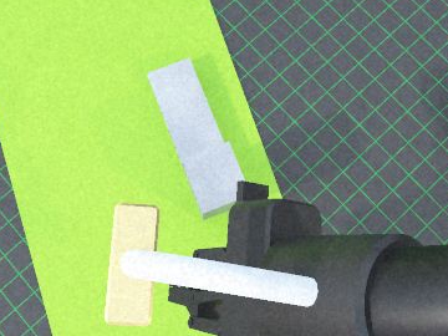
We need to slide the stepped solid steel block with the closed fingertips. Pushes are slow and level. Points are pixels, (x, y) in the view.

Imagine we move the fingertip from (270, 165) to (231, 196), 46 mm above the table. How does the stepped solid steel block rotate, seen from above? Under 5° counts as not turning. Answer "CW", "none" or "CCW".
CW

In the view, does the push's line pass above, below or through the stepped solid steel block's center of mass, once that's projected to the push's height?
Below it

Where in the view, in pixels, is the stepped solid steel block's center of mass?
(206, 161)
